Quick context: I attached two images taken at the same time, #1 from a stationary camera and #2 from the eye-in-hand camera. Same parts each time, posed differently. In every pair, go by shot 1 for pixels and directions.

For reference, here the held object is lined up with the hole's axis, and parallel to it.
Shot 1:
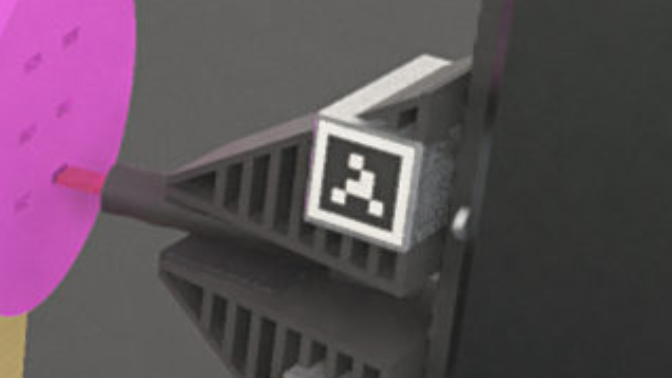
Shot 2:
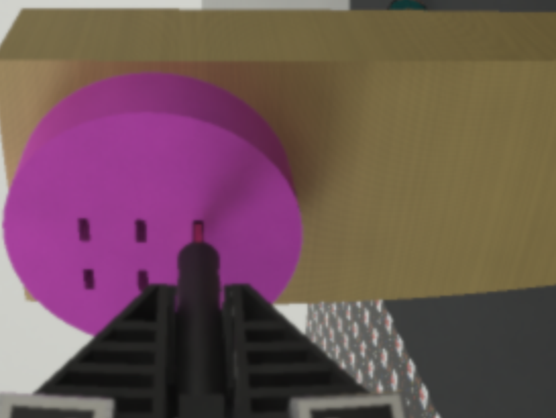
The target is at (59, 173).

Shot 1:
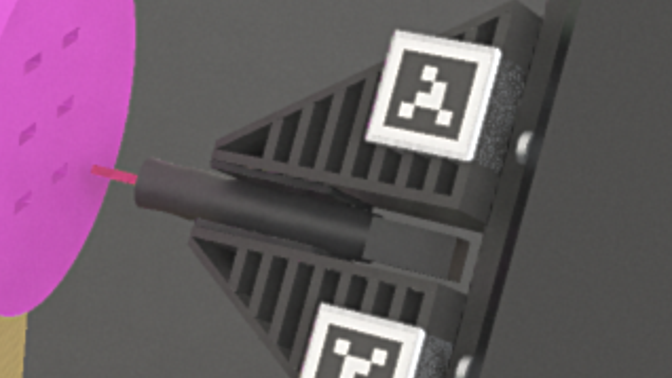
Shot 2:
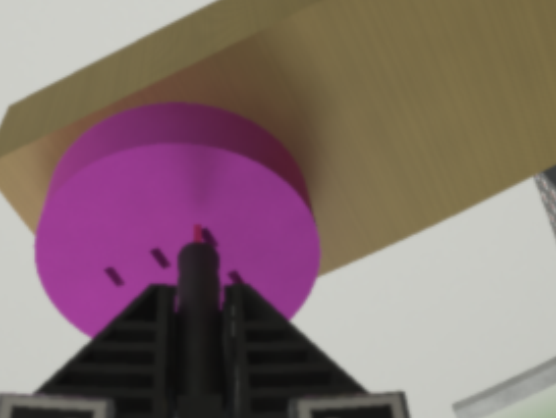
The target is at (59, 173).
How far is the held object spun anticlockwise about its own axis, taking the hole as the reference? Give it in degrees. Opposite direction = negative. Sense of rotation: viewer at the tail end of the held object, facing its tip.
-26
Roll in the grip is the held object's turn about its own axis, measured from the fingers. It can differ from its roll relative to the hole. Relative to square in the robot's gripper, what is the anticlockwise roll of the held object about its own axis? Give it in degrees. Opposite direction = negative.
3
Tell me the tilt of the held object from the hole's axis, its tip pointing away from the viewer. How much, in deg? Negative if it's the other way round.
0
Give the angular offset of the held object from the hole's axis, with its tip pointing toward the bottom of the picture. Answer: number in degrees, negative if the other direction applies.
0
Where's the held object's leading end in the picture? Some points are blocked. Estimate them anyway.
(96, 170)
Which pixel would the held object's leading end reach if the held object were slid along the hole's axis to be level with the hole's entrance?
(73, 164)
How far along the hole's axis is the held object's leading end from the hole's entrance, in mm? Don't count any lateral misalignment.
4.4 mm

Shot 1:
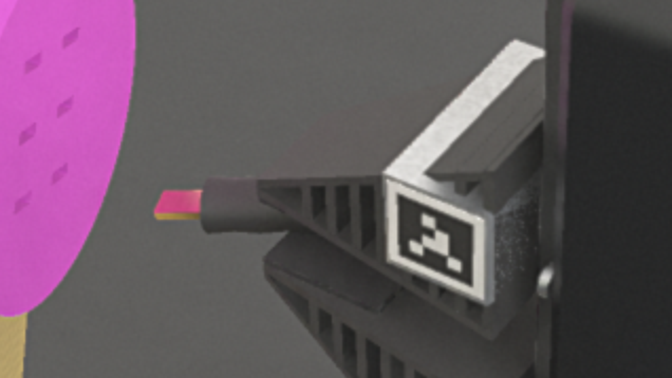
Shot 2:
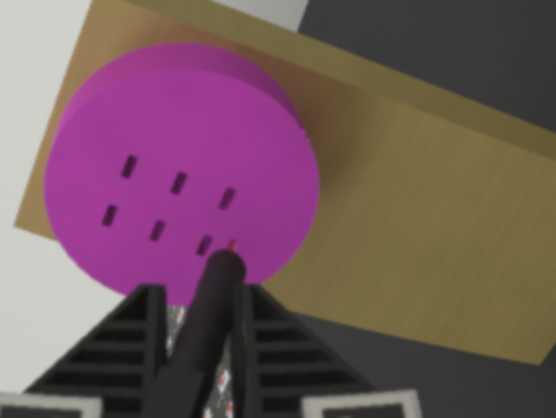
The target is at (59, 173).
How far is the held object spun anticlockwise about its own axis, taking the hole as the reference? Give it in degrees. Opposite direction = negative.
21
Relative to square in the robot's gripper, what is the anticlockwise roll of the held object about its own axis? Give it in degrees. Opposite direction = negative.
0
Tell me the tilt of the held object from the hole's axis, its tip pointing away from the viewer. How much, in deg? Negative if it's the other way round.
7
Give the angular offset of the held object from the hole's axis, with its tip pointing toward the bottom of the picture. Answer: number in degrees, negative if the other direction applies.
13
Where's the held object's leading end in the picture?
(160, 205)
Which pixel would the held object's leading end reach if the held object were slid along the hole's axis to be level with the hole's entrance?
(55, 178)
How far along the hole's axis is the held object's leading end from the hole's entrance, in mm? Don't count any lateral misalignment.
18.6 mm

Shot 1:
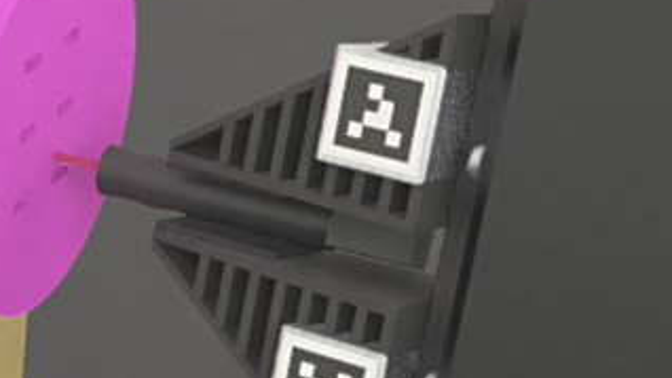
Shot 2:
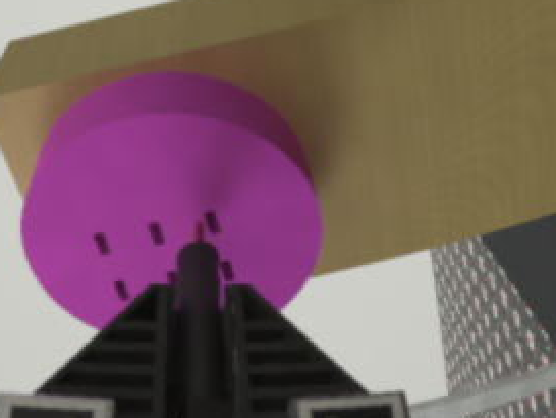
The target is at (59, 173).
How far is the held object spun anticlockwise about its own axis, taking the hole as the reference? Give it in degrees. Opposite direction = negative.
-27
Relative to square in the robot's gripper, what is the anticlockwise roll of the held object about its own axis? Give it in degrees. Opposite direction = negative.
-12
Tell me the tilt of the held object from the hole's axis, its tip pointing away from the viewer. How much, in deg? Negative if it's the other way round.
0
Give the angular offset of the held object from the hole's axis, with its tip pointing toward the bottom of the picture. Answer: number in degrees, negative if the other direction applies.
0
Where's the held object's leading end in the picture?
(58, 157)
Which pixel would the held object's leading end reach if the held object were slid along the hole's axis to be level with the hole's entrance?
(57, 156)
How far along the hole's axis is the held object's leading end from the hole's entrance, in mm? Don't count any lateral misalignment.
0.2 mm

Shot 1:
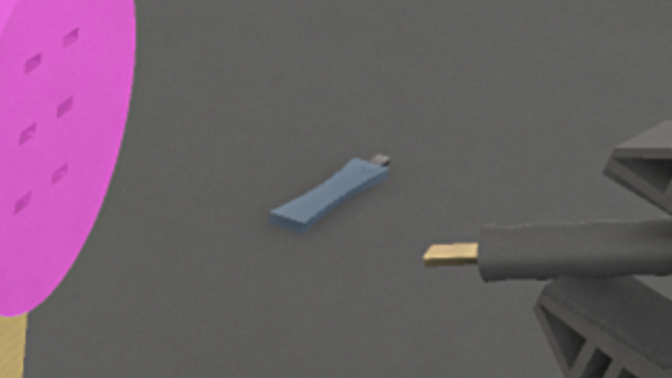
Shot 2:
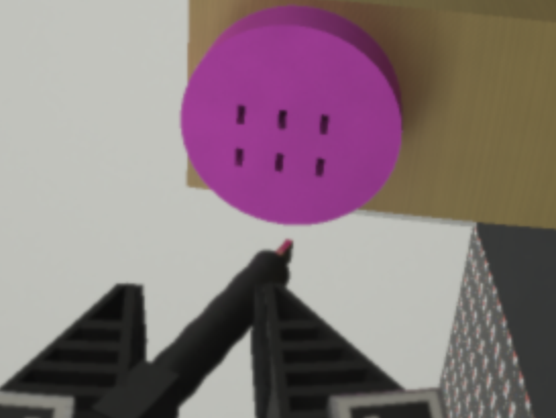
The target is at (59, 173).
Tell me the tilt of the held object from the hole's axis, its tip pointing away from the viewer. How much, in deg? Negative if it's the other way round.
5
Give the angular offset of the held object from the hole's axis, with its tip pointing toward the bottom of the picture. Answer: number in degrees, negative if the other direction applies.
16
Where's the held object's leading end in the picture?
(428, 256)
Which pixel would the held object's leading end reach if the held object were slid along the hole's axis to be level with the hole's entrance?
(63, 165)
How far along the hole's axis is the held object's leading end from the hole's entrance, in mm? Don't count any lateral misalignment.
62.1 mm
